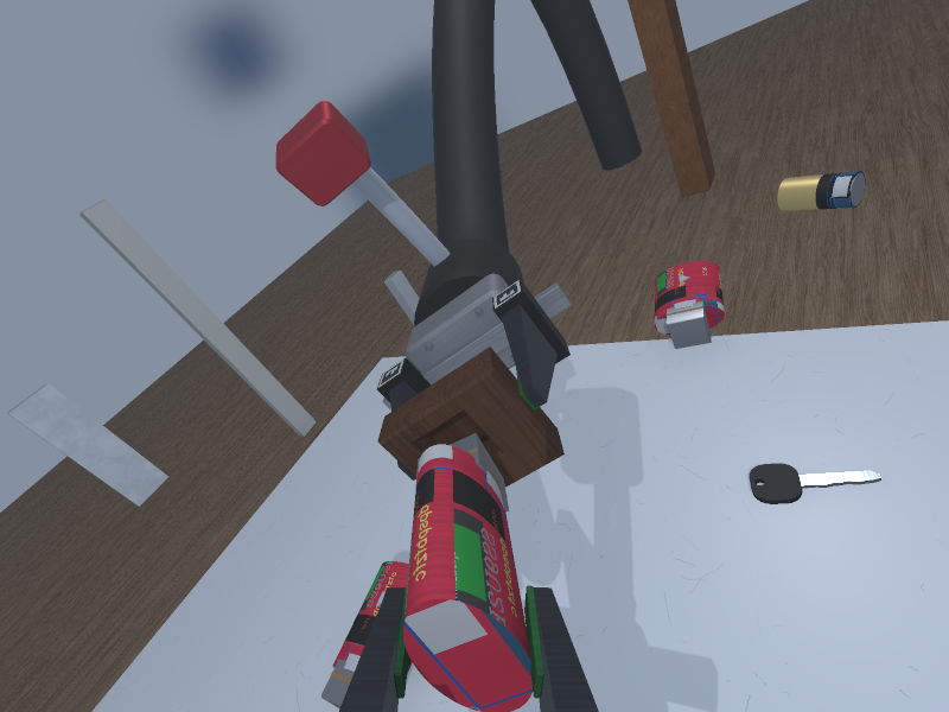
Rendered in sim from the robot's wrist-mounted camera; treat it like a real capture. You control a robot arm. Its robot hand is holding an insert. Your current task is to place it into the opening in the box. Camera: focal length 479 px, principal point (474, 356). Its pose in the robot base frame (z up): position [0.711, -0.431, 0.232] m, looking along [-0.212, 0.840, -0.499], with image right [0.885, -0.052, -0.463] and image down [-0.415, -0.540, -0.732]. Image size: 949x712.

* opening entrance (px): (457, 449)
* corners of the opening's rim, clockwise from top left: (413, 444), (463, 412), (501, 454), (452, 483)
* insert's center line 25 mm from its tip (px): (464, 516)
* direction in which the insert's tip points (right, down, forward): [-0.06, -0.43, 0.90]
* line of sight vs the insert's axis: 39 deg
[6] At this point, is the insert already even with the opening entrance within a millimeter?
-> no
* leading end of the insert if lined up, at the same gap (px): (456, 473)
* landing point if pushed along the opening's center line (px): (462, 443)
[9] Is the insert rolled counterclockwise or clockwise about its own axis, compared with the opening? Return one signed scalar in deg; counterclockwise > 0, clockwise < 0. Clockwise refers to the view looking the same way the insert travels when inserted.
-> -11
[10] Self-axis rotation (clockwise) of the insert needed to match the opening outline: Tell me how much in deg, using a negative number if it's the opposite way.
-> -11
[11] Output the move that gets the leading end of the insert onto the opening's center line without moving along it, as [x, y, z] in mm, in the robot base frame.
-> [-2.9, -0.2, -1.6]
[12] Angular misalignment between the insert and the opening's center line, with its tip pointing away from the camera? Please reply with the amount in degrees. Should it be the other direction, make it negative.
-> 2
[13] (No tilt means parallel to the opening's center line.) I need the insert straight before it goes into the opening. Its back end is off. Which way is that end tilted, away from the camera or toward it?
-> Toward the camera.
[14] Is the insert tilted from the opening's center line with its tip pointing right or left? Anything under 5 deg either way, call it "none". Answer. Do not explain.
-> none
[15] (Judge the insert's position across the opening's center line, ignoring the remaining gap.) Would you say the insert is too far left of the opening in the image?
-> No
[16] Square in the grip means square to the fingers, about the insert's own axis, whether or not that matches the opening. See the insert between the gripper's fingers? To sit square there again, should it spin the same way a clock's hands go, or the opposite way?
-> It should spin the same way as a clock's hands, by 27°.
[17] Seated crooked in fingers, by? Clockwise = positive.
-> -27°
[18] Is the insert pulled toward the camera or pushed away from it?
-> pulled
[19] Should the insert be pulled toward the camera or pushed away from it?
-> pushed
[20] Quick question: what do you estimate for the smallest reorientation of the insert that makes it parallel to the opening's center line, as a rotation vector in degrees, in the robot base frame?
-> [0, 0, -4]
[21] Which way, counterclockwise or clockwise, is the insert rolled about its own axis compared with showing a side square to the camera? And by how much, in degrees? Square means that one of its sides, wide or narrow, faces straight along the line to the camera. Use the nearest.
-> counterclockwise, 24 deg
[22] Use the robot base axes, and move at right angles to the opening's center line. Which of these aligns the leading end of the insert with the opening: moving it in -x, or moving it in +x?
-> -x
